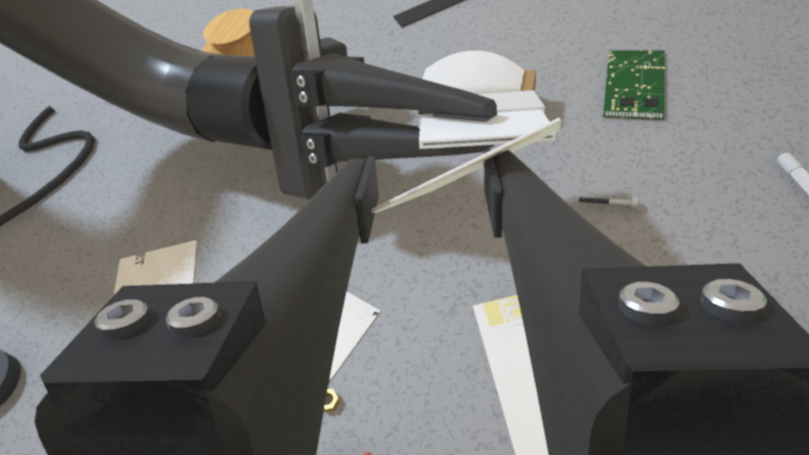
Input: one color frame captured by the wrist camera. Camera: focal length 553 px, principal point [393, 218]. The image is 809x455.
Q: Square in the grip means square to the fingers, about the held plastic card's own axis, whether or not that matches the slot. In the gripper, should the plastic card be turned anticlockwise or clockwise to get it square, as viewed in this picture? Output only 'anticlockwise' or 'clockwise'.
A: clockwise
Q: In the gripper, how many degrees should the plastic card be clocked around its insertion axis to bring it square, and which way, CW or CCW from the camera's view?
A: 23° CW
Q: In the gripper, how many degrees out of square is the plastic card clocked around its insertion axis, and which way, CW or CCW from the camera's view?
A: 23° CCW
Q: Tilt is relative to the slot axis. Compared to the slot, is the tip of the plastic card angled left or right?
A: Right.
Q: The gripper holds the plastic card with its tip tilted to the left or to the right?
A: The tip is tilted to the right.
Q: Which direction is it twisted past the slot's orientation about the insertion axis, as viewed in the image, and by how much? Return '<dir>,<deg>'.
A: counterclockwise,25
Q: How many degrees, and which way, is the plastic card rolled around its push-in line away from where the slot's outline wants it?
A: 25° counterclockwise.
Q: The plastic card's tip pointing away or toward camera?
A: away
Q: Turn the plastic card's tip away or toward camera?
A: toward
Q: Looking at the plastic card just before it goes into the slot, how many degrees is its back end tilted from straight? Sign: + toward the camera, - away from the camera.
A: +21°
